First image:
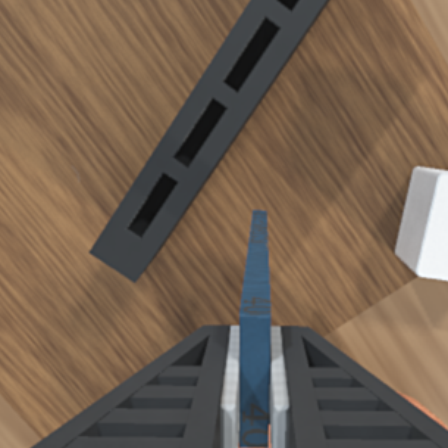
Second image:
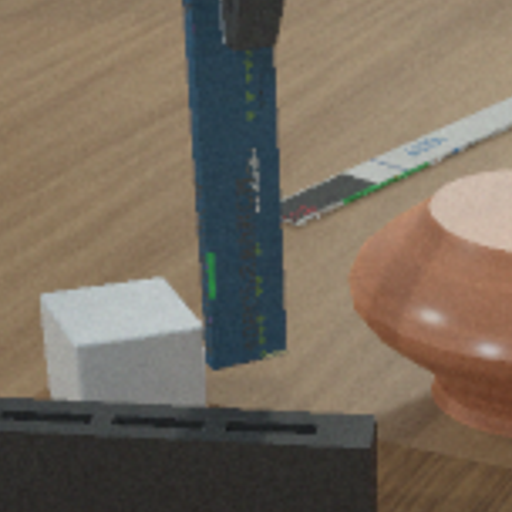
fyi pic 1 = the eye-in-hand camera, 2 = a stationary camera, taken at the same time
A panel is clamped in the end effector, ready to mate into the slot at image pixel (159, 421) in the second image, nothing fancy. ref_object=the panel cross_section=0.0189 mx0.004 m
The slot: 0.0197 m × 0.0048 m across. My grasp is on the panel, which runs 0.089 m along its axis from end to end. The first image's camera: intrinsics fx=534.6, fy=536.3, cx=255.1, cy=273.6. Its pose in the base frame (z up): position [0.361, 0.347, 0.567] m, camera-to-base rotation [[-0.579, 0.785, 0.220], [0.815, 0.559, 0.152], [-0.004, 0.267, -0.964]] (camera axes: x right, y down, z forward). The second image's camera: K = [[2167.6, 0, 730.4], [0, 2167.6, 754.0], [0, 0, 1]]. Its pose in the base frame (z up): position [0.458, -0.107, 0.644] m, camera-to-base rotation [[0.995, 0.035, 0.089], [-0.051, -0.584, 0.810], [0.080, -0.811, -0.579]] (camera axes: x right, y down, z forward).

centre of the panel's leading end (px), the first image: (259, 242)
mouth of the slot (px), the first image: (199, 133)
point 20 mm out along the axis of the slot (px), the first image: (191, 134)
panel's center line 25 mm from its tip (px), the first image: (258, 263)
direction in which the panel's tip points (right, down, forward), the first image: [0.01, -0.26, 0.96]
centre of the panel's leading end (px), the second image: (247, 359)
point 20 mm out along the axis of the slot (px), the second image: (152, 338)
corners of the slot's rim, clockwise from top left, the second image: (116, 414), (205, 418), (202, 428), (112, 424)
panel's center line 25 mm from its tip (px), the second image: (241, 259)
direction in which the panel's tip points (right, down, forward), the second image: [-0.08, 0.80, 0.59]
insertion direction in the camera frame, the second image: [-0.08, 0.81, 0.58]
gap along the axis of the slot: 1.1 mm
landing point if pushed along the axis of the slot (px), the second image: (247, 363)
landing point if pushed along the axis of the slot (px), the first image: (259, 241)
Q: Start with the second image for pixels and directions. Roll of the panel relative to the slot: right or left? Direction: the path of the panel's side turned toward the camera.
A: right
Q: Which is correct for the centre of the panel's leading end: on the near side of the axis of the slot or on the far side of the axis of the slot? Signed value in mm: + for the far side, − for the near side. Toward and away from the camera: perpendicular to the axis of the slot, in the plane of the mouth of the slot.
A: 28.3
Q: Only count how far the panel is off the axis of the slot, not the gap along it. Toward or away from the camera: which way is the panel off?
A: Away from the camera
